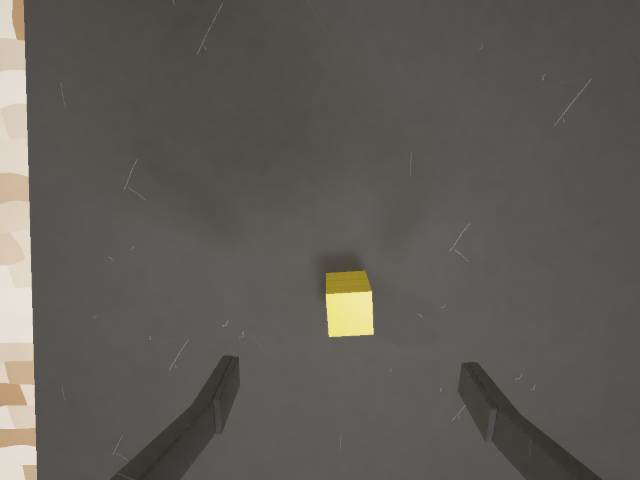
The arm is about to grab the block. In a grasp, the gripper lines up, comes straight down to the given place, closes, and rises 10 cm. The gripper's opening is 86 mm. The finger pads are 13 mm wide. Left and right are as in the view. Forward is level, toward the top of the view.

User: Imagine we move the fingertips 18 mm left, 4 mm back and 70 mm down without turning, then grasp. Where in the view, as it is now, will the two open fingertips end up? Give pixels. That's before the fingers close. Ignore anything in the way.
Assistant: (239, 303) and (383, 307)

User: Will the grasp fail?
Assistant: No

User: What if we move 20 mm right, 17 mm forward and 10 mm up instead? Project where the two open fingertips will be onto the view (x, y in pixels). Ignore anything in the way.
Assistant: (286, 345) and (533, 352)

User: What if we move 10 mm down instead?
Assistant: (245, 356) and (450, 361)

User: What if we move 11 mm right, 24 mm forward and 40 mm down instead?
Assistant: (280, 277) and (457, 281)

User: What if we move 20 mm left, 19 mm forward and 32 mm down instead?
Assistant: (212, 293) and (395, 297)

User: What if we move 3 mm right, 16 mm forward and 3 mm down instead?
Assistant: (247, 330) and (469, 336)

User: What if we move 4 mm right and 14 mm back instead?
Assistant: (251, 401) and (465, 407)

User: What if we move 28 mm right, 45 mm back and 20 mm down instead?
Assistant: (312, 427) and (492, 432)
